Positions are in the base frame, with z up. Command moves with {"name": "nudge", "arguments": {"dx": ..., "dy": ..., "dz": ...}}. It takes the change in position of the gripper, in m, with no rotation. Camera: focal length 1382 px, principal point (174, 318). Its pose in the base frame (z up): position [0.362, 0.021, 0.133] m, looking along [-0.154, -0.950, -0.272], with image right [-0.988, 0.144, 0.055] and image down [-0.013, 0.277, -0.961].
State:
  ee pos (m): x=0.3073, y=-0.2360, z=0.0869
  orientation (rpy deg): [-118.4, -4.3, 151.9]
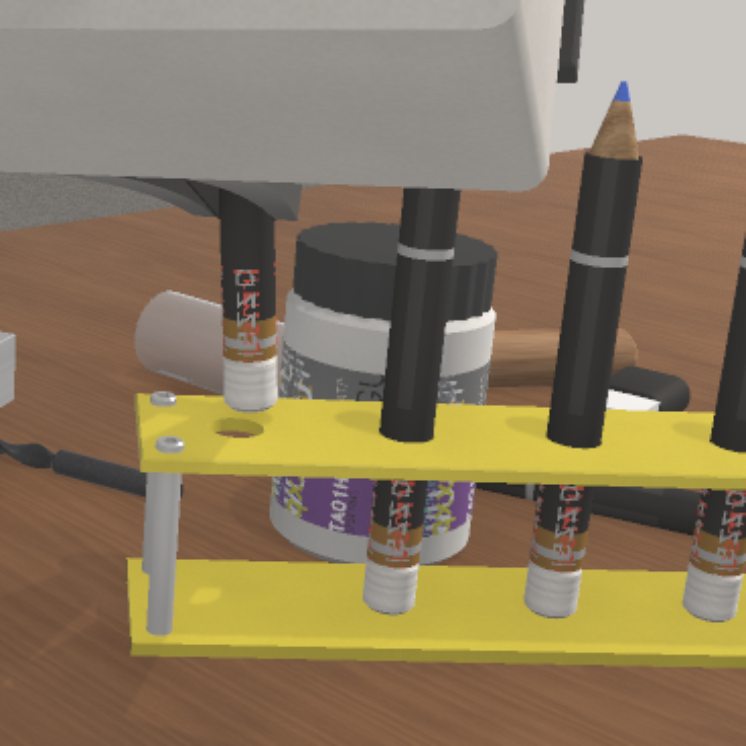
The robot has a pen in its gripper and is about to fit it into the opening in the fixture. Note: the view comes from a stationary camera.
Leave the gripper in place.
{"name": "nudge", "arguments": {"dx": 0.0000, "dy": 0.0000, "dz": 0.0000}}
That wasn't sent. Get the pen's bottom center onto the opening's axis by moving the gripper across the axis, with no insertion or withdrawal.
{"name": "nudge", "arguments": {"dx": 0.0039, "dy": 0.0057, "dz": 0.0000}}
